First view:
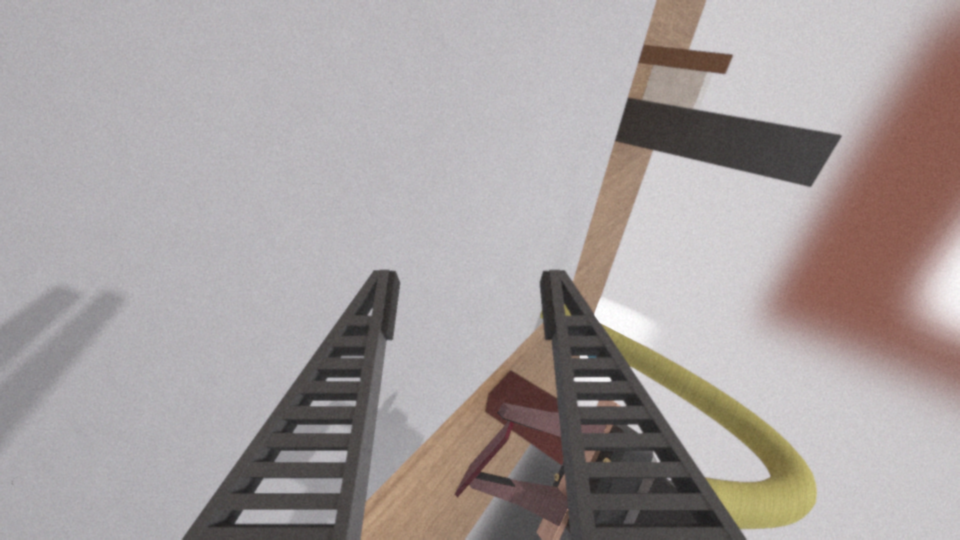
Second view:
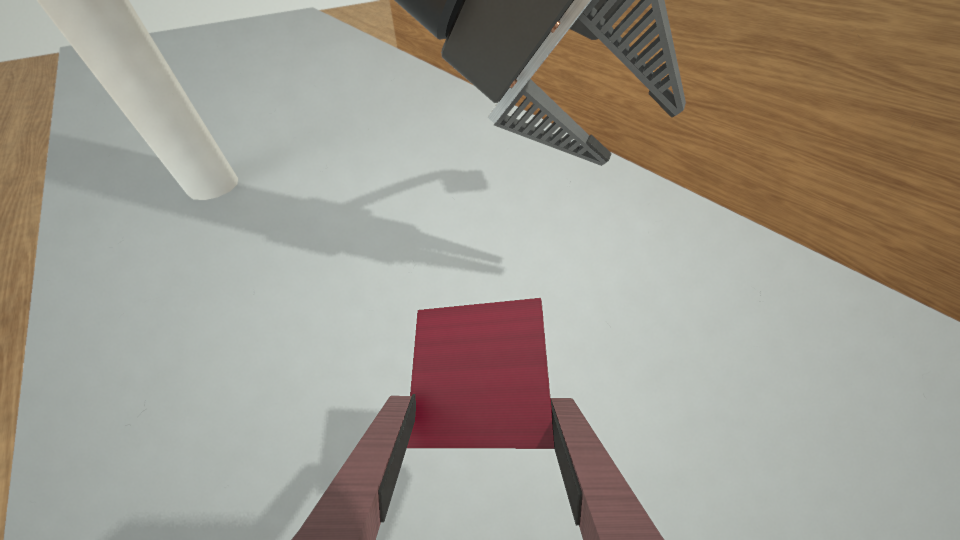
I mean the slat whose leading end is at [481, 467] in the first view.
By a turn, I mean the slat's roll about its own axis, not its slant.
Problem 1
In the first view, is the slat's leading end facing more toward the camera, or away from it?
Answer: toward
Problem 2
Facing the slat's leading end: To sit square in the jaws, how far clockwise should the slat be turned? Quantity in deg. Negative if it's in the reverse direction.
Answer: -15
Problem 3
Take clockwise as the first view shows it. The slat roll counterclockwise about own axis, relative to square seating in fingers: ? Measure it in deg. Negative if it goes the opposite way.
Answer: -15
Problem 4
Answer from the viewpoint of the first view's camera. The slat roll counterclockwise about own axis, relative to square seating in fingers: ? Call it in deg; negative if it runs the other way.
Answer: -15
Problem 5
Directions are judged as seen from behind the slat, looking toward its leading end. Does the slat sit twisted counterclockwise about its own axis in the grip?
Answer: yes
